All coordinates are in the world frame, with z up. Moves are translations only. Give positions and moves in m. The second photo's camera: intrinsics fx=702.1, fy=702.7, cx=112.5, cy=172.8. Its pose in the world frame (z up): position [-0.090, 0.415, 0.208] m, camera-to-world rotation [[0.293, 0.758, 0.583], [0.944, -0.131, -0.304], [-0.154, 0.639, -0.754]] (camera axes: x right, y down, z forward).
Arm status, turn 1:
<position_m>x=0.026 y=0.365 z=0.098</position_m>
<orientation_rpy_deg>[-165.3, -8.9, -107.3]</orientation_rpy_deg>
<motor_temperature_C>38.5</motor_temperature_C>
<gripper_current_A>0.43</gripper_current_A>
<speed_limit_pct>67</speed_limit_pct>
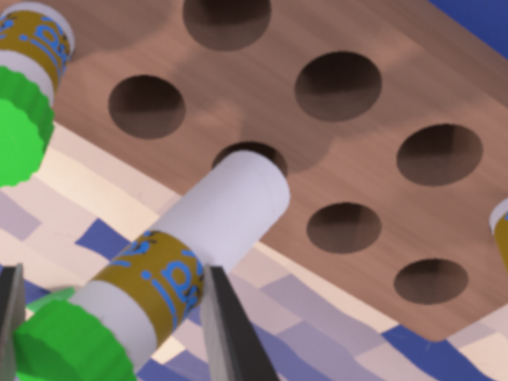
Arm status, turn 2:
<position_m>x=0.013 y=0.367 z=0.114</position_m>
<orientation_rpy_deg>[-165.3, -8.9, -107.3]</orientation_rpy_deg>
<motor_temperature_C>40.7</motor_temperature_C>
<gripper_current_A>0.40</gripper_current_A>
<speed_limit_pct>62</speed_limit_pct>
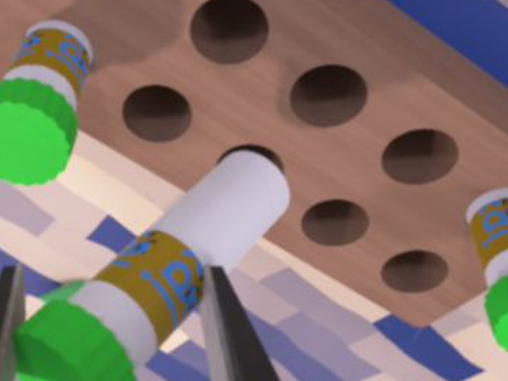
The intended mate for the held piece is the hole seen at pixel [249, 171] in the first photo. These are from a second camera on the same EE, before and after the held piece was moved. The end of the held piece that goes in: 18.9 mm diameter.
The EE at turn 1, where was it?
x=0.026 y=0.365 z=0.098
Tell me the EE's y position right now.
0.367 m
